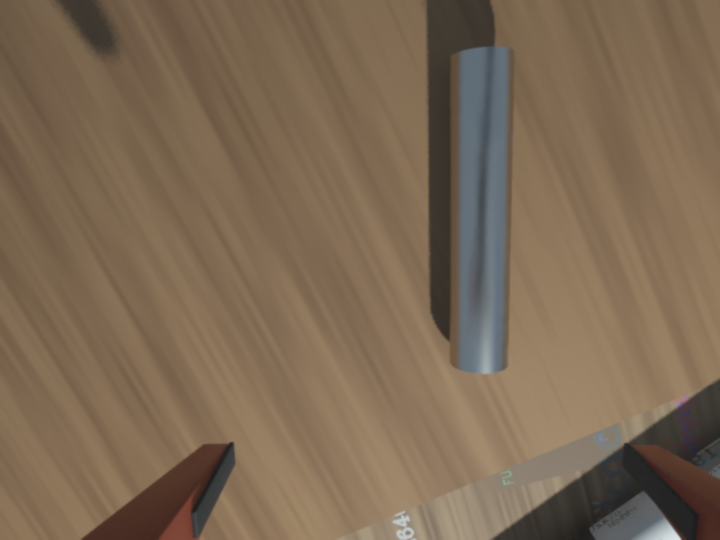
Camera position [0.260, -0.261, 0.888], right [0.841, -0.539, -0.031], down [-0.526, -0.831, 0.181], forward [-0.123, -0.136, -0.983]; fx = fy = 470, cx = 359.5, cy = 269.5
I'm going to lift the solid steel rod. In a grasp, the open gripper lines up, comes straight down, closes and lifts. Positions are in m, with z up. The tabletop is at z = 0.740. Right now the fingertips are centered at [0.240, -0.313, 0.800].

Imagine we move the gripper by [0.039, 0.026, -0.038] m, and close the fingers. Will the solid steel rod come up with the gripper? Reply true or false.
false

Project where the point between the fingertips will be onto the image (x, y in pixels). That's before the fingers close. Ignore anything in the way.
[485, 226]
